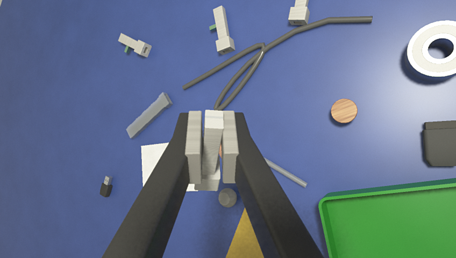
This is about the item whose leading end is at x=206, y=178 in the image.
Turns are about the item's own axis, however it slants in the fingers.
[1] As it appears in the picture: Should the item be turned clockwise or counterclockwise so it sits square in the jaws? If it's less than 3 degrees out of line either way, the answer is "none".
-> none
